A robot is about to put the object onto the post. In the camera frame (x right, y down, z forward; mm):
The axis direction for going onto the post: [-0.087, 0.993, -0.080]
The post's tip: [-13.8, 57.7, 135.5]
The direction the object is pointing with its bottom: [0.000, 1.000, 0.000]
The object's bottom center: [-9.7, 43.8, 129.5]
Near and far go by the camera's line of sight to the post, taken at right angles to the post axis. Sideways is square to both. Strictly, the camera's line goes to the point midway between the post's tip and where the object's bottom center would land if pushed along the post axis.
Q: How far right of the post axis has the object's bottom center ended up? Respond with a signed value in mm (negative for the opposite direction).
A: 3

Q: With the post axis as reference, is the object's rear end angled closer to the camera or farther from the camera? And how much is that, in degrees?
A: Closer, 4°

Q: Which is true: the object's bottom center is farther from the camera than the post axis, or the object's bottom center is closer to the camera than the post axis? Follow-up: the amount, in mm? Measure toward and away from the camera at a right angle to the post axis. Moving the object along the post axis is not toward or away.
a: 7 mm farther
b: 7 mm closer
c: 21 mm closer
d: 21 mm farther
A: b

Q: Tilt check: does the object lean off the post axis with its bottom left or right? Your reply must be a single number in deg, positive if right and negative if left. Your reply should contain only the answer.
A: 5
